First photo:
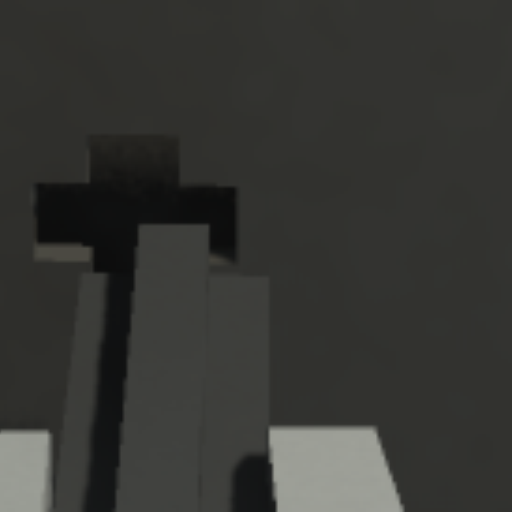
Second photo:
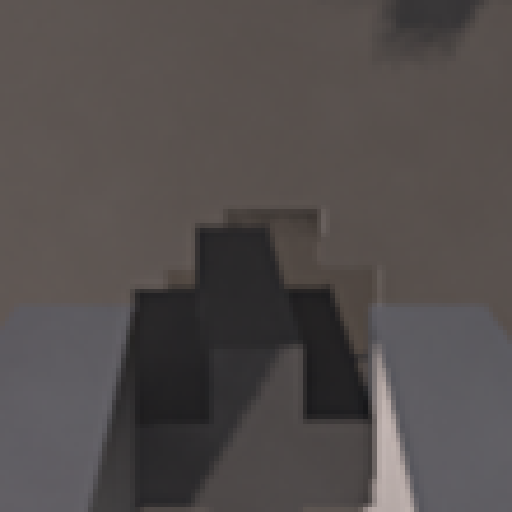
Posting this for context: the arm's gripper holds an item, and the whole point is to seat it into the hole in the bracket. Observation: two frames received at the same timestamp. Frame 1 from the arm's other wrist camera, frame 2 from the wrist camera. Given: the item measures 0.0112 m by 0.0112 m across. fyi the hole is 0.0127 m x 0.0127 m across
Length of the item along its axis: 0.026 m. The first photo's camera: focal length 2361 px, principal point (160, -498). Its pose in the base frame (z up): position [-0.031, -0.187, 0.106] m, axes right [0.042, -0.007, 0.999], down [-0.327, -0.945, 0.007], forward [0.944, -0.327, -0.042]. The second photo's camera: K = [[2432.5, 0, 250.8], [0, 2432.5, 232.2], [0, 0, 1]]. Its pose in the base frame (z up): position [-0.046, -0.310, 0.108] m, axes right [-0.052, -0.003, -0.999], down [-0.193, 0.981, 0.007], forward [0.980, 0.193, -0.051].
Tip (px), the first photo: (175, 303)
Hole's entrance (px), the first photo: (134, 223)
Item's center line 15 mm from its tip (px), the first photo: (164, 478)
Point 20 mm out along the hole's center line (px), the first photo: (115, 442)
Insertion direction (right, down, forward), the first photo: [0.04, -0.31, 0.95]
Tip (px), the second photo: (231, 321)
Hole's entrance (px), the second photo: (273, 314)
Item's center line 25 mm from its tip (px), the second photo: (255, 456)
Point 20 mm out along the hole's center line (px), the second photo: (297, 412)
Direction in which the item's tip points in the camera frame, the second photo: [-0.05, -0.22, 0.98]
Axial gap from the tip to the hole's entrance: 6 mm
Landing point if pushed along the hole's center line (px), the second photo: (227, 295)
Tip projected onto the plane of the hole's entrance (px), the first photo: (178, 241)

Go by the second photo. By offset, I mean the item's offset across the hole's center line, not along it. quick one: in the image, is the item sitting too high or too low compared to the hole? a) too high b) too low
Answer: a

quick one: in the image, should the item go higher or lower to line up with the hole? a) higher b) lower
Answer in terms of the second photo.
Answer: b

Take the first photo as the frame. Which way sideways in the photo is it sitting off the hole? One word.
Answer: right

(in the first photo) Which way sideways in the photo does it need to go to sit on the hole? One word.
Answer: left
